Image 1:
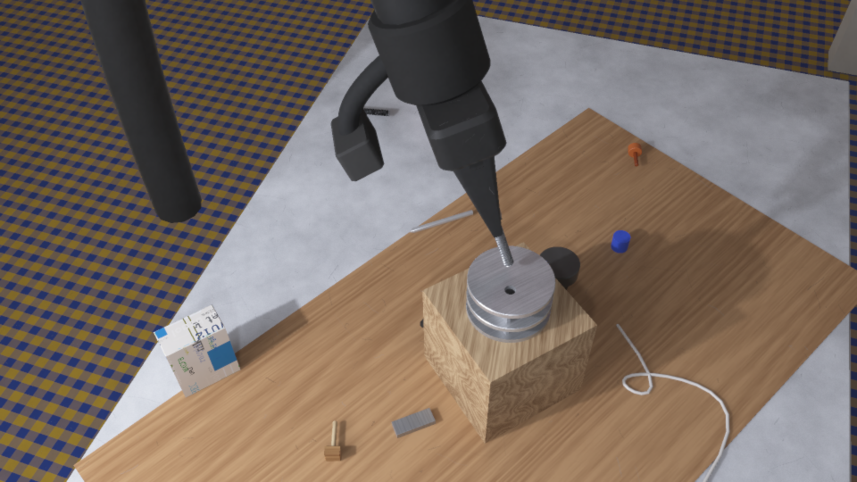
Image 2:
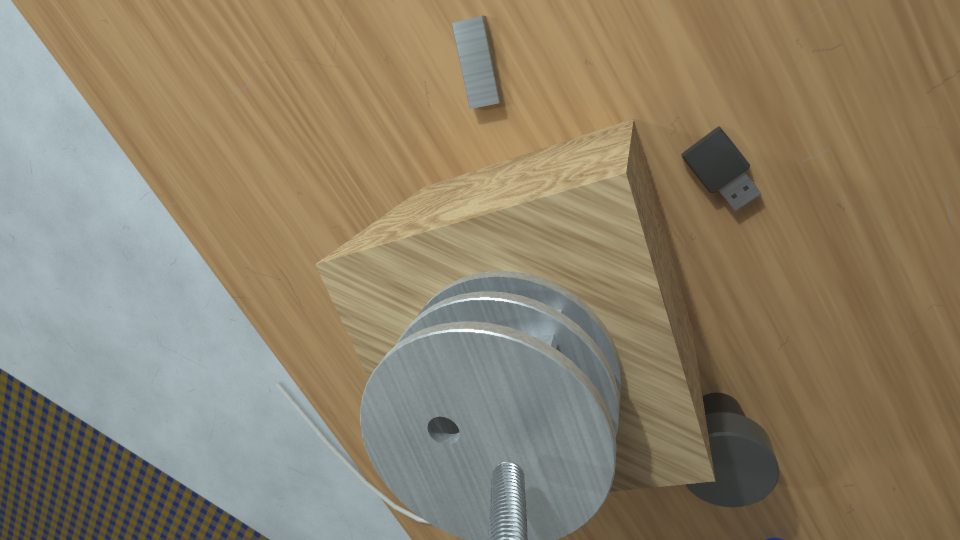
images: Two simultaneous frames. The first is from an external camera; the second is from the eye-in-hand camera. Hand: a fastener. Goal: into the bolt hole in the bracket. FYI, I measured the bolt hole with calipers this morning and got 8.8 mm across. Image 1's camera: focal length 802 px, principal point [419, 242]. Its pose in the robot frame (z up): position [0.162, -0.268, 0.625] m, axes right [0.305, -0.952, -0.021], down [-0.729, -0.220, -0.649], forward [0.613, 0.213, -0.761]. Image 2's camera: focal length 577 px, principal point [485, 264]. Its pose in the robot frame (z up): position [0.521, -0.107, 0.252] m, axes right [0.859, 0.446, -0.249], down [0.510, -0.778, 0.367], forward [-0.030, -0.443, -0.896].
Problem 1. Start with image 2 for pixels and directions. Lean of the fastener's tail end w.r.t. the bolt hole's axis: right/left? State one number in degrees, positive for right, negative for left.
6
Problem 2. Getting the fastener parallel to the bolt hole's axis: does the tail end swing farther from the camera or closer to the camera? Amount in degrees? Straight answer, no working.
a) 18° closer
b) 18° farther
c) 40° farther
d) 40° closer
b
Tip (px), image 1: [509, 263]
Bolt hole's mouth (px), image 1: [510, 289]
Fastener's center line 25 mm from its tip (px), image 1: [500, 239]
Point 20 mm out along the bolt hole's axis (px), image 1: [512, 273]
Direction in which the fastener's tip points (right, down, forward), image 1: [0.31, 0.72, 0.61]
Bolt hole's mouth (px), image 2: [443, 430]
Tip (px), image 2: [508, 476]
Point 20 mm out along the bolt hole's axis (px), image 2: [415, 485]
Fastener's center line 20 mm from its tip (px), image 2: [507, 523]
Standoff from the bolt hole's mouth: 8.4 mm
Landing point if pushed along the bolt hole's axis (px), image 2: [515, 453]
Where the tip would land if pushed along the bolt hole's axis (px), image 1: [508, 270]
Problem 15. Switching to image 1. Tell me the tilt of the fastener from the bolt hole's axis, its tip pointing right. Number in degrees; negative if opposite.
18
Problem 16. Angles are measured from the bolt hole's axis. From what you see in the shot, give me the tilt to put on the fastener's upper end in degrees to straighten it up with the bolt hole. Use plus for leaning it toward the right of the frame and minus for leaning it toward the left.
18°
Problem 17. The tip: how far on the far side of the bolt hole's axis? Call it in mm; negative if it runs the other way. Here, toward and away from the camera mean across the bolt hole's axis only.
19.0
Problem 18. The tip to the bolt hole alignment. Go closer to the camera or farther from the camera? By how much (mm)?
Closer, 19.0 mm
